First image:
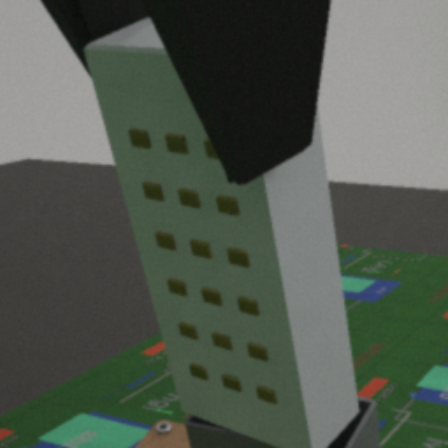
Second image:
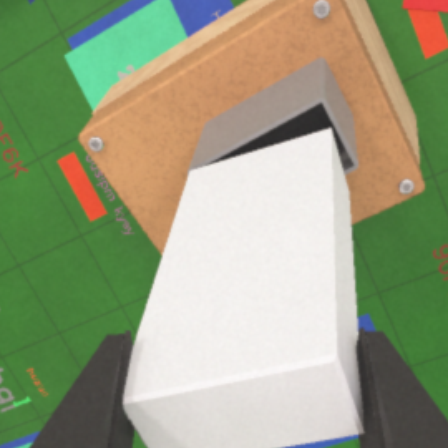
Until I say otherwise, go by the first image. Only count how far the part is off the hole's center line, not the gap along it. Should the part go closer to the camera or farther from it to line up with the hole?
Farther
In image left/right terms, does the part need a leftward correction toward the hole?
No
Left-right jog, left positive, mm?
-3 mm
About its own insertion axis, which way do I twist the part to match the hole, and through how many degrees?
Counterclockwise, through 11 degrees.
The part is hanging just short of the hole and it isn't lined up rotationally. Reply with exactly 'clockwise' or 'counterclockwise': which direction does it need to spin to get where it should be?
counterclockwise
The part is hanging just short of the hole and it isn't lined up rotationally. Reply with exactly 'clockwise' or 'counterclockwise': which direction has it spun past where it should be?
clockwise
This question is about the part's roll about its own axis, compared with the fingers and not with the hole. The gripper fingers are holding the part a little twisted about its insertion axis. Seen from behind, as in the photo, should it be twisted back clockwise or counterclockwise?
Clockwise
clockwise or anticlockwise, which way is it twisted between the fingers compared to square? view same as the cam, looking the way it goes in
anticlockwise
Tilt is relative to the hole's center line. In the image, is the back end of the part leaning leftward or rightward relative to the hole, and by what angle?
Leftward, 2°
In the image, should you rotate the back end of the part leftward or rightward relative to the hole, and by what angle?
Rightward, 2°
